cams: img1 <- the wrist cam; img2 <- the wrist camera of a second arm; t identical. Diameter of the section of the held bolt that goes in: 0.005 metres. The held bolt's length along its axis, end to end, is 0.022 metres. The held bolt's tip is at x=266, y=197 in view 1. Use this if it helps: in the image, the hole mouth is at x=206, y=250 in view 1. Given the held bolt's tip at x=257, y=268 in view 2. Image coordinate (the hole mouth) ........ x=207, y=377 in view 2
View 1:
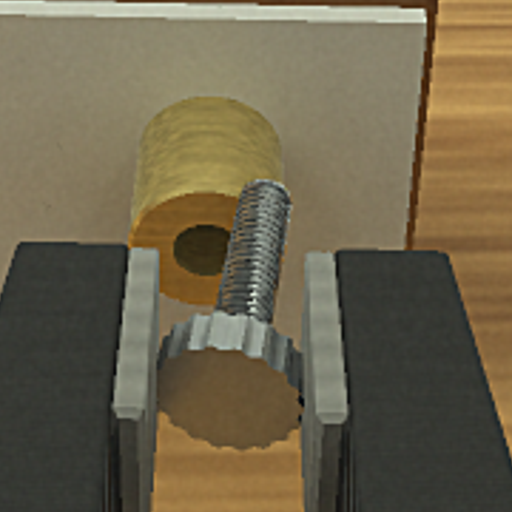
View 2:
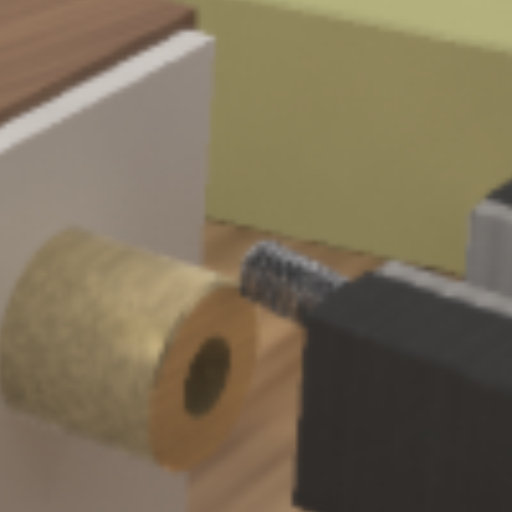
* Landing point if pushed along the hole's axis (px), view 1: x=266, y=193
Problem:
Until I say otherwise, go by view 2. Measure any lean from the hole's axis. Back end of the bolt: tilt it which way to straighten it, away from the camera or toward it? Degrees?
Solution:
Away from the camera, 6°
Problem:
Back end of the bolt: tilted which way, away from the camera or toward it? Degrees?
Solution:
Toward the camera, 6°
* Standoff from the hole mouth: 0.5 mm
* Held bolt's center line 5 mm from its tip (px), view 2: x=308, y=294
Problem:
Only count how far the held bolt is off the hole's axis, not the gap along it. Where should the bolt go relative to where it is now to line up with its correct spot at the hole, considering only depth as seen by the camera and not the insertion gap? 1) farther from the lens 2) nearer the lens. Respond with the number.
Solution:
2
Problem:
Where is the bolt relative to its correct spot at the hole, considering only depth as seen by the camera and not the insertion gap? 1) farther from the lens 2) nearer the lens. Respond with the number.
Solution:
1
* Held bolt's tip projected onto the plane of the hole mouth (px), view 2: x=251, y=266
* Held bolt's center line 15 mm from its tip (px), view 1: x=240, y=329
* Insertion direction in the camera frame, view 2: [-0.79, -0.21, 0.57]
